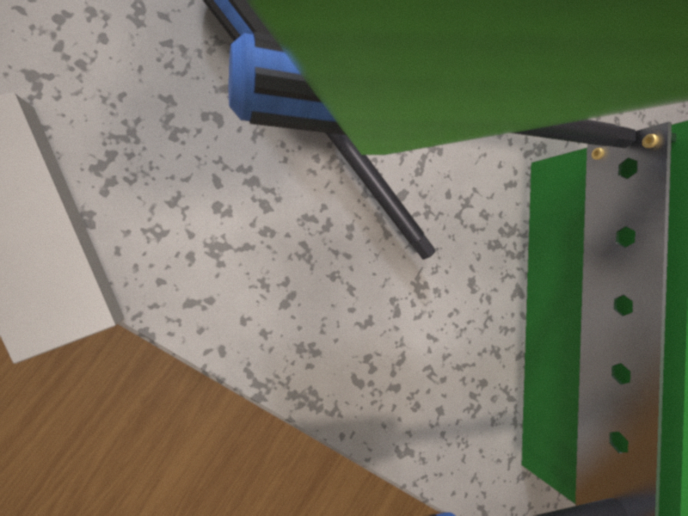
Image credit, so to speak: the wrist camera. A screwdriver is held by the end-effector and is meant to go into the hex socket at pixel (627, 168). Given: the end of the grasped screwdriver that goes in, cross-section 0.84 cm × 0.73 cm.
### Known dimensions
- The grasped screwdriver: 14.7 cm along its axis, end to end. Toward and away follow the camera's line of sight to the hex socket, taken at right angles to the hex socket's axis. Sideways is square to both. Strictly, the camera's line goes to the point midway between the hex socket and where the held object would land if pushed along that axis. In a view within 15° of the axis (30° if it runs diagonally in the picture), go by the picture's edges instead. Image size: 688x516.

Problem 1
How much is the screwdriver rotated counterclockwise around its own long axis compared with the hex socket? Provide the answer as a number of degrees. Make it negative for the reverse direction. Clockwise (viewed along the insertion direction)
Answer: 0.0
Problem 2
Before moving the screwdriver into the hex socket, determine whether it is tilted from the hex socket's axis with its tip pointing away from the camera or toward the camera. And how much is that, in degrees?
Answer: Away, 2.5°
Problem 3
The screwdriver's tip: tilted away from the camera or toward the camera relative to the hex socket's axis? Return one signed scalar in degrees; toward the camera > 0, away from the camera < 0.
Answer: -2.5
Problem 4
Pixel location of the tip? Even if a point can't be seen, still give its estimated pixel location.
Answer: (626, 137)
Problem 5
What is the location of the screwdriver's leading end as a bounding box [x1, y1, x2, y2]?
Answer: [618, 128, 635, 146]
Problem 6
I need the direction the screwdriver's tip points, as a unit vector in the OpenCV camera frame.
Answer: [0.94, 0.00, 0.34]
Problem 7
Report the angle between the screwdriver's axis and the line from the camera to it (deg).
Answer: 36.0°
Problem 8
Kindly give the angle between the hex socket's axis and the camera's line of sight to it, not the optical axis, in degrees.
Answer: 37.3°
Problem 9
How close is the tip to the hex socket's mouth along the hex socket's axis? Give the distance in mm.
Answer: 2 mm
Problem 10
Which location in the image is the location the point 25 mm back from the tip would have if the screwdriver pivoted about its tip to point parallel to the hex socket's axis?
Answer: (576, 129)
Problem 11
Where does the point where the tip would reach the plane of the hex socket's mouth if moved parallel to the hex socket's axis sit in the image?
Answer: (629, 138)
